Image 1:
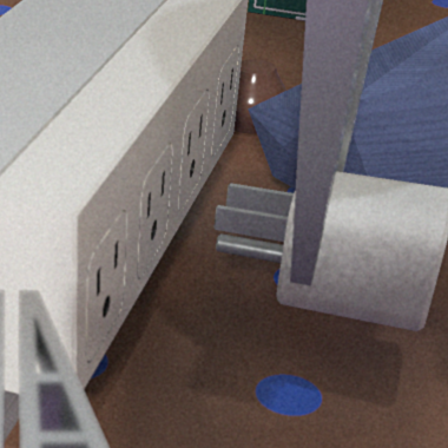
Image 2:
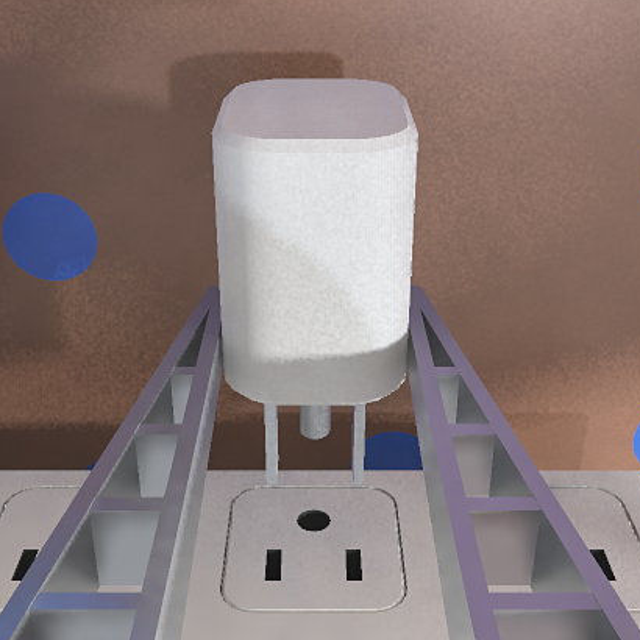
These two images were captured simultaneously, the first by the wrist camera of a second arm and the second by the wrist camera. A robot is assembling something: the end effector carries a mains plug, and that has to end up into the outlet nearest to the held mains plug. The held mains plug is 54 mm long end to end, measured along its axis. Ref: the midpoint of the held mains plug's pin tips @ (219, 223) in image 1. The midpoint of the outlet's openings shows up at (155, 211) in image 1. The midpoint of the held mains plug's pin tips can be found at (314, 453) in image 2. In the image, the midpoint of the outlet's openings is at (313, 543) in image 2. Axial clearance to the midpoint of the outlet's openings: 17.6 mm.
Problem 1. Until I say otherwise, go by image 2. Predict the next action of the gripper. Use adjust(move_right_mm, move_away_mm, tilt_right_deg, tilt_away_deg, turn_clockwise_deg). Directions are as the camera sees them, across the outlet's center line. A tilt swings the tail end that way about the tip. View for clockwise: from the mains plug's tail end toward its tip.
adjust(-0.2, -0.1, 0, 0, 0)
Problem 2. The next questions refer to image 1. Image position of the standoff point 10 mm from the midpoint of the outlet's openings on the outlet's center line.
(191, 217)
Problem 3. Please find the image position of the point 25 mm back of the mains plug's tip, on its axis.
(316, 240)
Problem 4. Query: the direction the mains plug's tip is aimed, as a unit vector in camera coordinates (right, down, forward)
[-0.92, -0.21, 0.34]
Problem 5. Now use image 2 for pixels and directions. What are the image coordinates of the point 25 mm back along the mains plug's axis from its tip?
(314, 308)
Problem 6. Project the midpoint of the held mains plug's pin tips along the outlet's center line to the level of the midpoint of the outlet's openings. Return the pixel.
(314, 543)
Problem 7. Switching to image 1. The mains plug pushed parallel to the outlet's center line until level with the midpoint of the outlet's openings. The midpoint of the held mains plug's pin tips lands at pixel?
(154, 211)
